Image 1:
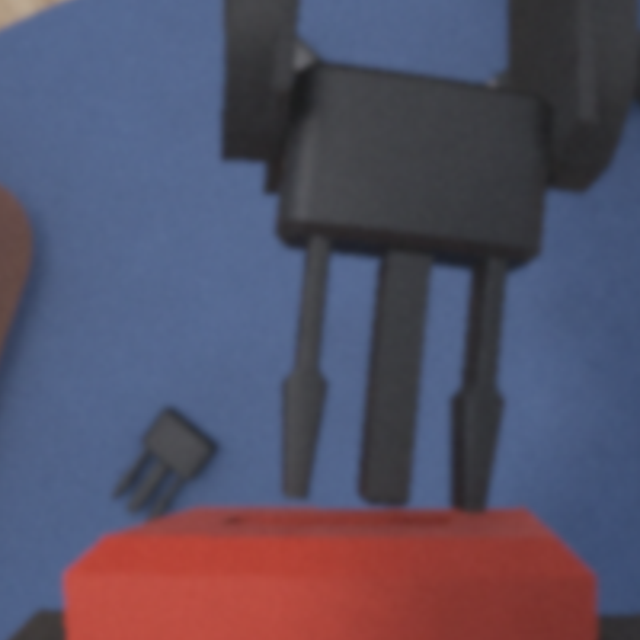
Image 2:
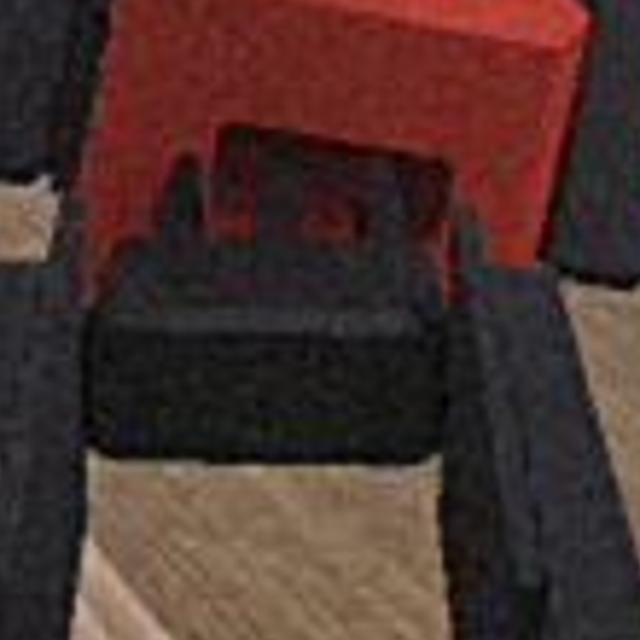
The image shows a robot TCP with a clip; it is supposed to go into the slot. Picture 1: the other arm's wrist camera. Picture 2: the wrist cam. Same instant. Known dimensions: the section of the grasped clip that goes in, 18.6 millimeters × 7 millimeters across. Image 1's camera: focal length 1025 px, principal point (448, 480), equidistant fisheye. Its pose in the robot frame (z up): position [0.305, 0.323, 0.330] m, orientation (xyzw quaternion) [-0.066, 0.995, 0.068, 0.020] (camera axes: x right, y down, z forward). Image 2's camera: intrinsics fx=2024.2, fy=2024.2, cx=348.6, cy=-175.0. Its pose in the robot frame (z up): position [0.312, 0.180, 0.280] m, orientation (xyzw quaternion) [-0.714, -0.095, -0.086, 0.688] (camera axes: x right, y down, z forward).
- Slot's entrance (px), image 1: (338, 520)
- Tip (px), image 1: (381, 503)
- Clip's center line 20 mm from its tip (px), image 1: (403, 271)
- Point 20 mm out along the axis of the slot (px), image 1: (338, 282)
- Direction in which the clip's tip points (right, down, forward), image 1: [-0.09, 1.00, 0.04]
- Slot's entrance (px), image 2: (329, 185)
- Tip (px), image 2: (282, 199)
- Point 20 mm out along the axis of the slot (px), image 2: (352, 279)
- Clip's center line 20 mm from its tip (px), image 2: (272, 293)
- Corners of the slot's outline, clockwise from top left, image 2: (220, 117), (457, 160), (436, 251), (200, 209)
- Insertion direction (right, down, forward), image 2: [-0.09, -0.15, 0.98]
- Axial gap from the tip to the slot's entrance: 1 mm
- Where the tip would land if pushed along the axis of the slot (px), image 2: (281, 194)
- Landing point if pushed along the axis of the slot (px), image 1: (381, 518)
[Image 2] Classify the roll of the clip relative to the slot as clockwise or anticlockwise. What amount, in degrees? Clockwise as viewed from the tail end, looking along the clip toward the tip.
11° anticlockwise
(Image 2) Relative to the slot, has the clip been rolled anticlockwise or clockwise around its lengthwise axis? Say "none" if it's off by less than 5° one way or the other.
Anticlockwise
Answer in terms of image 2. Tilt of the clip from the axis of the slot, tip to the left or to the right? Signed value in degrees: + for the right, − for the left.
5
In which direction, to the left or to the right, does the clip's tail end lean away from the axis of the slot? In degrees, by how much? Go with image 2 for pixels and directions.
5° left
